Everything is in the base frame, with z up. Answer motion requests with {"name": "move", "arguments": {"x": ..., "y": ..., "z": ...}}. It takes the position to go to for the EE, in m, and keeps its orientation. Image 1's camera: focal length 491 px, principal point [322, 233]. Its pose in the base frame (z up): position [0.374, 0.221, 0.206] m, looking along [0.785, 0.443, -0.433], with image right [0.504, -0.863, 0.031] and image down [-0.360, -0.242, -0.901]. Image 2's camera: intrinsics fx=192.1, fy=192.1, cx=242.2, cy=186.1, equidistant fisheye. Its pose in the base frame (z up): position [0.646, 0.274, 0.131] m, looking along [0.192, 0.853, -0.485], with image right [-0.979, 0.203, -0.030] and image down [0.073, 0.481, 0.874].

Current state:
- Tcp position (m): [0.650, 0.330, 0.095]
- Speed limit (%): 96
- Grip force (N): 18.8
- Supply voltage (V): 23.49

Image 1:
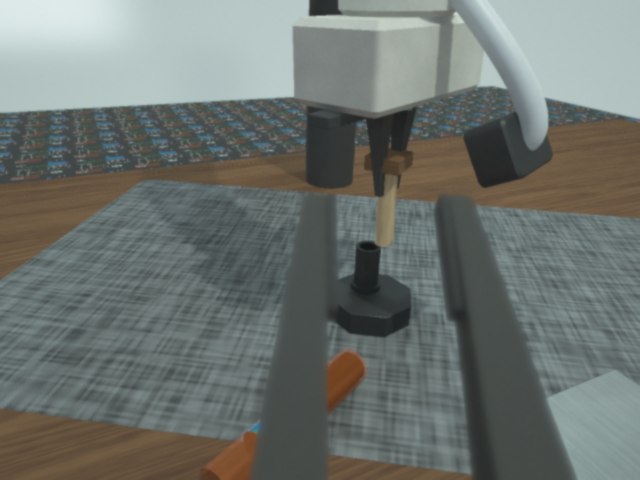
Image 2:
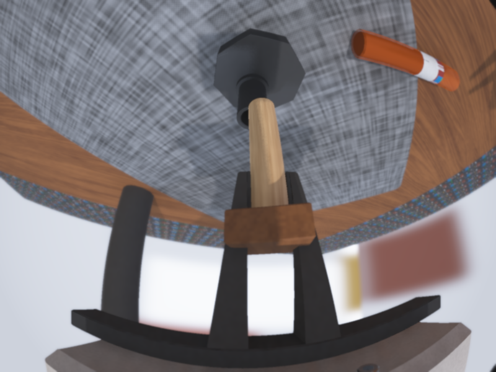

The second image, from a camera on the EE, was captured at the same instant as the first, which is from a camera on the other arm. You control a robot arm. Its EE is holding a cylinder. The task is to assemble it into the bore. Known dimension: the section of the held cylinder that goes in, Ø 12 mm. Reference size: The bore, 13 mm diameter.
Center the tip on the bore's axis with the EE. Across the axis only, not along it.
{"name": "move", "arguments": {"x": 0.656, "y": 0.344, "z": 0.095}}

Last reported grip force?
18.8 N

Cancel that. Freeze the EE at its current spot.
{"name": "move", "arguments": {"x": 0.650, "y": 0.330, "z": 0.095}}
